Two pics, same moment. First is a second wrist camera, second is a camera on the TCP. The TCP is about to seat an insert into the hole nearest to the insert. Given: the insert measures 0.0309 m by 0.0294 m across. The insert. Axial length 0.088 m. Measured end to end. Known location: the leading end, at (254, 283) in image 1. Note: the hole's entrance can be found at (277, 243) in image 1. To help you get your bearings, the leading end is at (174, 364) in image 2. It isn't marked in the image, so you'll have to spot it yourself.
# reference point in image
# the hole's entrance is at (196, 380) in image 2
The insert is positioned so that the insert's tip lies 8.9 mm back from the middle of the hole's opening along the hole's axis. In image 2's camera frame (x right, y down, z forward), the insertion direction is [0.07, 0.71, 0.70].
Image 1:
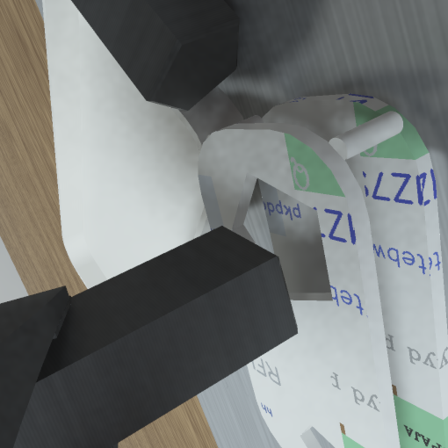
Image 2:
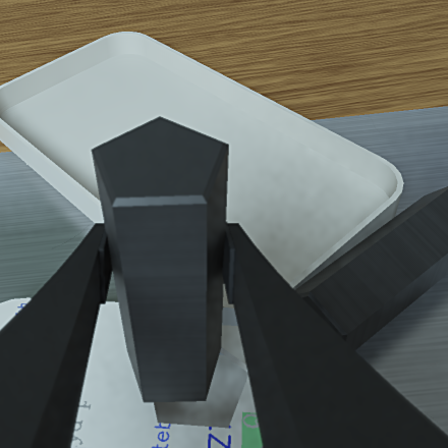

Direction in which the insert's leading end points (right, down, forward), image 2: [0.04, 0.70, 0.71]
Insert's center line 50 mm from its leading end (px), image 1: (70, 383)

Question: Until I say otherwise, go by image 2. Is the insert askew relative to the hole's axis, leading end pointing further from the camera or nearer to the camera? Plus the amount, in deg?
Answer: Further, 1°

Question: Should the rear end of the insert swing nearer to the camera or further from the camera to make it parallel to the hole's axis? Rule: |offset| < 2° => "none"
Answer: none
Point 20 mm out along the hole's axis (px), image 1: (212, 279)
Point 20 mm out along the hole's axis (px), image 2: (193, 348)
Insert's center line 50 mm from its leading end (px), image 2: (167, 268)

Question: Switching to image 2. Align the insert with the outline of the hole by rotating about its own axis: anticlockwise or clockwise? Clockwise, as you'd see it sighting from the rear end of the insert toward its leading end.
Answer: Clockwise

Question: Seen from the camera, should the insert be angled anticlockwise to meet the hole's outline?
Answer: No
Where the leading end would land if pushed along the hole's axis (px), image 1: (282, 268)
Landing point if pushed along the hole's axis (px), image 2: (175, 378)

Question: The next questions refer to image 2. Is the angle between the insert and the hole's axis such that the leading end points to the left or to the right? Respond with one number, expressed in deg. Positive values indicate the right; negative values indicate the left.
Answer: -1

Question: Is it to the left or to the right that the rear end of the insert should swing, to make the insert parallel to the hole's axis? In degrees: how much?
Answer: Left, 1°

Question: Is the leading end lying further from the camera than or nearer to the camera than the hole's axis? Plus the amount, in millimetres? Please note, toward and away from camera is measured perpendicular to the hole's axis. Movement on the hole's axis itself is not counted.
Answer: Further, 1 mm

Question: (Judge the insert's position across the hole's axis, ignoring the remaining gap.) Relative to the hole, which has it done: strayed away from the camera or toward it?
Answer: away

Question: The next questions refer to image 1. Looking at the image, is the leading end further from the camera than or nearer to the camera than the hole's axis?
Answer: Further

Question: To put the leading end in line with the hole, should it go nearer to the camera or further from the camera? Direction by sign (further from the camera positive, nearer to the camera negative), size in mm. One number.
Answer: -4

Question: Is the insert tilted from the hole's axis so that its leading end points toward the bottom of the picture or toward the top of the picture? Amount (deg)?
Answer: Down, 1°
